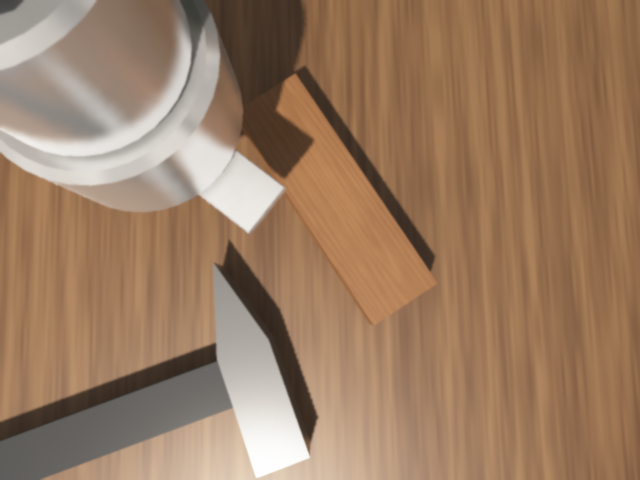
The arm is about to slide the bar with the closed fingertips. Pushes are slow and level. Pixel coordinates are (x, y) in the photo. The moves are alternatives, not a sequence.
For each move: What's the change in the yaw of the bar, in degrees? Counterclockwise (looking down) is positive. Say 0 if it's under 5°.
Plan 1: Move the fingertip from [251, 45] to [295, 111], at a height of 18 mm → 0
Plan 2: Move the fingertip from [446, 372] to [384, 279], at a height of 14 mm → 0
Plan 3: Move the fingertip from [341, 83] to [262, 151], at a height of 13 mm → 33
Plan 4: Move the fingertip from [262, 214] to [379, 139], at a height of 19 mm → -51
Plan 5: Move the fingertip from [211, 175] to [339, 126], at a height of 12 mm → -44
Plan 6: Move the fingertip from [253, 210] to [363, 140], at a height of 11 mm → -50
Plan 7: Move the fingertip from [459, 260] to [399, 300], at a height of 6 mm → -21
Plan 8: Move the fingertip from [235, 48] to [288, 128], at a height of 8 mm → 0
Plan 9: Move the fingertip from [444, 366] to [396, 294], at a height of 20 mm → 0
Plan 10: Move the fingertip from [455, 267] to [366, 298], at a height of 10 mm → -32
